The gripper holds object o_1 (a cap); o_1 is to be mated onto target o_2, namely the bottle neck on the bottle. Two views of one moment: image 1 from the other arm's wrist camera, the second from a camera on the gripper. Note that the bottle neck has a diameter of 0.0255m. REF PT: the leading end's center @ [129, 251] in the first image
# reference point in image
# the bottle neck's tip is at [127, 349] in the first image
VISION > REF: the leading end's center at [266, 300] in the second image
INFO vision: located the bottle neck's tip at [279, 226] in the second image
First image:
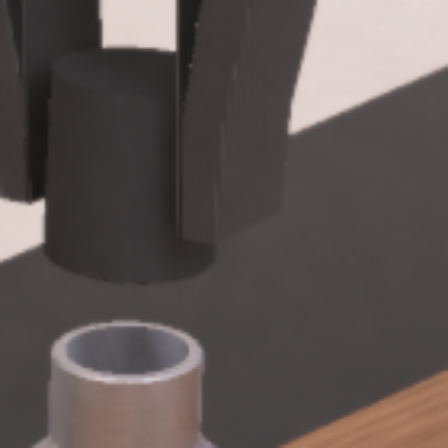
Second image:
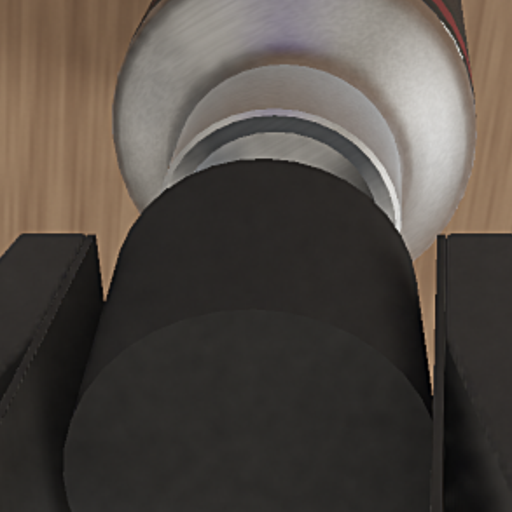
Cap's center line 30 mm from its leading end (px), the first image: [141, 78]
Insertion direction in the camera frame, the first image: [-0.04, 0.96, 0.26]
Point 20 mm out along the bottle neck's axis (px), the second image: [264, 312]
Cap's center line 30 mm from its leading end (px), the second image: [254, 469]
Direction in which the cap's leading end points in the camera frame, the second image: [-0.06, -0.48, 0.88]
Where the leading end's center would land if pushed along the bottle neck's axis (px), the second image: [279, 226]
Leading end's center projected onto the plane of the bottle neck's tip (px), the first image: [127, 349]

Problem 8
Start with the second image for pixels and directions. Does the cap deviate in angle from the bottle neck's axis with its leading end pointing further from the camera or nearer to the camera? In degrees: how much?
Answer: Further, 1°

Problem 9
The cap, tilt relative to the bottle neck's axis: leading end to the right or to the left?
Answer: Left

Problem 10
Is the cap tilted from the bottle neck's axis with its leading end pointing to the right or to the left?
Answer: Left

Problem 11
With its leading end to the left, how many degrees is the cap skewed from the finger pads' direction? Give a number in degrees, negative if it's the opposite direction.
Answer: +5

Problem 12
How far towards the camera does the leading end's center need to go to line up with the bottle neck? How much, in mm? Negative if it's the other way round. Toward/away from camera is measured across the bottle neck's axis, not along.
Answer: 0

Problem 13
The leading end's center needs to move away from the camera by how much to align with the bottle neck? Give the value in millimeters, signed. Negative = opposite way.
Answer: 0

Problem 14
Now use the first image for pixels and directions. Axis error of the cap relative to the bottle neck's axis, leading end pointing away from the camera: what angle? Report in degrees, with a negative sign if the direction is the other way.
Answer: +1

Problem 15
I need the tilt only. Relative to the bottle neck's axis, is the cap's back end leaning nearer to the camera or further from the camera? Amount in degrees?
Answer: Nearer, 1°
